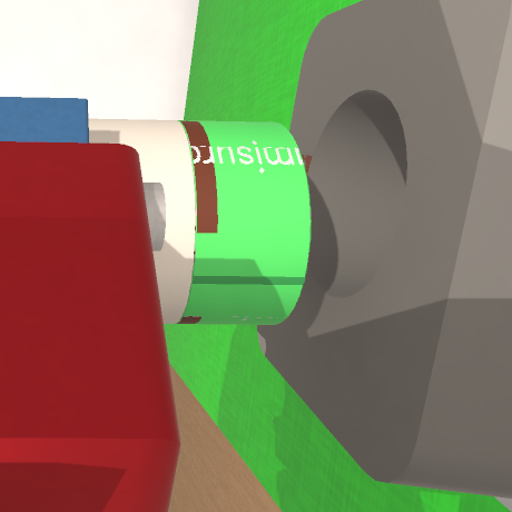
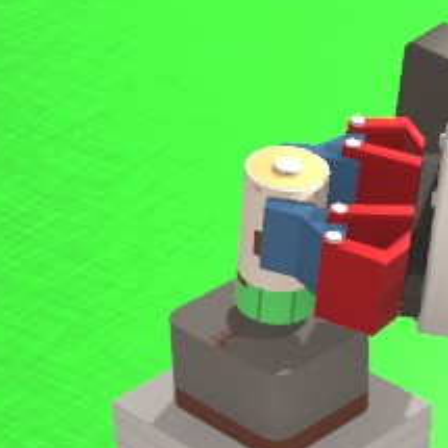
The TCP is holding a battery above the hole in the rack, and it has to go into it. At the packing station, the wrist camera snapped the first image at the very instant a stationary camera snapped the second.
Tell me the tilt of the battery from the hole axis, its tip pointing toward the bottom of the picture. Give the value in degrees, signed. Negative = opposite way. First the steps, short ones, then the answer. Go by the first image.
Tip at (271, 222)
10 mm back along its center line: (194, 221)
If it were straight, that would be at (195, 212)
The difference has a component of 9.2 px toward the bottom of the picture
At about 7.71 px/mm, that's 9.2 / 7.71 = 1.2 mm
Its rear end leans asin(1.2 / 10) = 7° that way, so its tip points toward the top of the picture
Final answer: -7
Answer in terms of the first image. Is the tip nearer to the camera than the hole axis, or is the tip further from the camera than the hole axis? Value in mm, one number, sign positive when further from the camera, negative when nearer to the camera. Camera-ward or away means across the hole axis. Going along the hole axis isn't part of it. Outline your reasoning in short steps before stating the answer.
The first image: tip at (271, 222), hole at (345, 194)
The second image: tip at (274, 301), hole at (266, 317)
Let g be the gap along the axis, d the offset away from the first image's camera, and s the offset downward in the first image
s ≈ 5.0 mm
In the first image it looks 8.2 mm out along the axis: 0.9 g + 0.43 d - 0.01 s = 8.2
In the second image it looks 5.0 mm out along the axis: 0.85 g - 0.4 d - 0.35 s = 5.0
Solving: g = 8.5 mm, d = 1.3 mm
Final answer: 1.3
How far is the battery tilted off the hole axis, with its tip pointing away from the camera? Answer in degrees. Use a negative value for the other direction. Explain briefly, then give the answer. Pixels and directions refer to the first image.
If it were straight, the battery would be seen about 70° from end-on
It's seen about 70° from end-on
Its rear end leans 70 - 70 = 0°
Final answer: 0
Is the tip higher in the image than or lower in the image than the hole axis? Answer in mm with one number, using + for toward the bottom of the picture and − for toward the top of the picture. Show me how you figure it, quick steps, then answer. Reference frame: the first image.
Tip at (271, 222), hole at (345, 194)
Gap along the axis ≈ 8.5 mm
Pushed straight in, it lands at (335, 231)
Its miss has a component of 38.8 px toward the bottom of the picture
Scale that way ≈ 7.75 px/mm
Offset = 38.8 / 7.75 = 5.0 mm
Final answer: 5.0
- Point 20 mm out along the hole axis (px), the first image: (191, 172)
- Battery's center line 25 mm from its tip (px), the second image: (280, 236)
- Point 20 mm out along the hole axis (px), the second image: (264, 264)
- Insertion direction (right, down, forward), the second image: [0.01, 0.81, 0.59]
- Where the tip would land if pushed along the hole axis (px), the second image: (275, 323)
